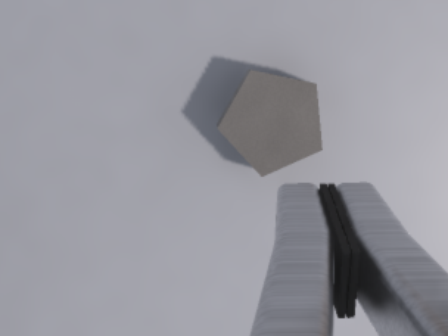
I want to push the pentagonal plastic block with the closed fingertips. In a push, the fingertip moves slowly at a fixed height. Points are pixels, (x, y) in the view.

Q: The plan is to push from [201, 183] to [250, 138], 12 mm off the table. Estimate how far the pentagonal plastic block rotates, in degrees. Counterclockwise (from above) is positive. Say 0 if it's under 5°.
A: 0
